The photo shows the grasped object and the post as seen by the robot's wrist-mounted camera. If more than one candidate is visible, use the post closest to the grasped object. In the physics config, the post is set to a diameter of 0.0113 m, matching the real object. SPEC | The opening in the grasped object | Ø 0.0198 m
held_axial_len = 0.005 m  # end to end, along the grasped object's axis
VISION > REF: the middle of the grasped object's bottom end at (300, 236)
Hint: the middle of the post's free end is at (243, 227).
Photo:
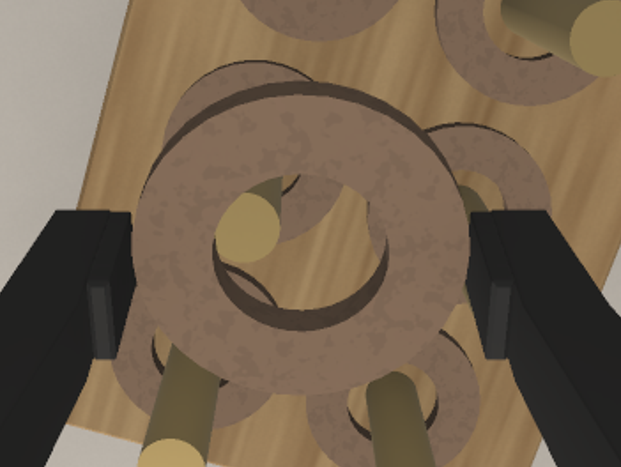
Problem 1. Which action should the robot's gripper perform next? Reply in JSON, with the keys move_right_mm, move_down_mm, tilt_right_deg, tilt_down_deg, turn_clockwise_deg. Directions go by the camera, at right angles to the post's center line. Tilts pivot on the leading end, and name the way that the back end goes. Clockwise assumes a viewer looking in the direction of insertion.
{"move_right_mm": -8.7, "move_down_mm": 11.1, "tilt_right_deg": 0, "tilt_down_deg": -11, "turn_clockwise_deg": 0}
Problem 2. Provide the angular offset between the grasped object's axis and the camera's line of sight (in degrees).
27
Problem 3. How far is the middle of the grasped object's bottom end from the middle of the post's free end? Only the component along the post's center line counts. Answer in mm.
43.4 mm
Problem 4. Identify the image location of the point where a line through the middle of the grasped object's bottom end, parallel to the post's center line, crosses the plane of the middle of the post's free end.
(299, 157)
